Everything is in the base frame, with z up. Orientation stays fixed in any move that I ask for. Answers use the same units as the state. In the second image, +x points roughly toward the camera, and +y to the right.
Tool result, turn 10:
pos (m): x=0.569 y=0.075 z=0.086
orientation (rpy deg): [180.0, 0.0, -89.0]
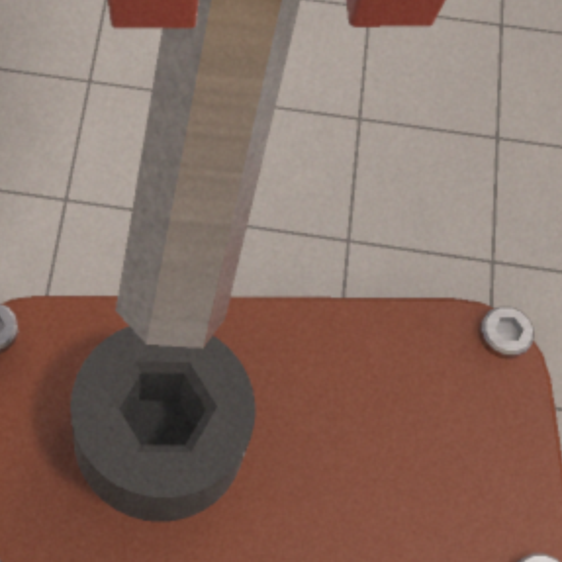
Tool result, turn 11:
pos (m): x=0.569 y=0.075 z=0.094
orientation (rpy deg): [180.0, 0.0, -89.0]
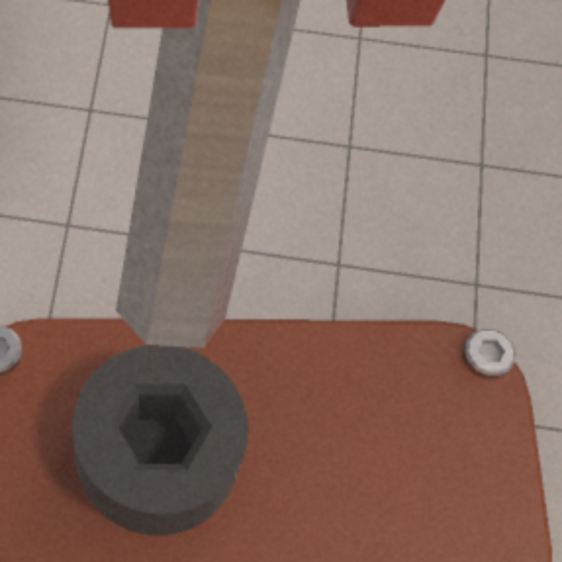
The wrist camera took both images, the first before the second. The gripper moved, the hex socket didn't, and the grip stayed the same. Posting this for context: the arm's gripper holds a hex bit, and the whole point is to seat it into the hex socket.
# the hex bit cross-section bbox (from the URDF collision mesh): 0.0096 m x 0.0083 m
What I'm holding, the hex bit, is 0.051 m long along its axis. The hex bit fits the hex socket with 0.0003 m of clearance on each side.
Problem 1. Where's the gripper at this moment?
x=0.569 y=0.075 z=0.094

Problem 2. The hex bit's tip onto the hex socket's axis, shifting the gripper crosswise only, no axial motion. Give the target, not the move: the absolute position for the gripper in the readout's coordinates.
x=0.565 y=0.076 z=0.094

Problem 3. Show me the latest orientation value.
[180.0, 0.0, -89.0]

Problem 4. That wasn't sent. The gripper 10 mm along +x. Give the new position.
x=0.579 y=0.075 z=0.094

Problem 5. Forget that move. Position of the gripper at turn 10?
x=0.569 y=0.075 z=0.086
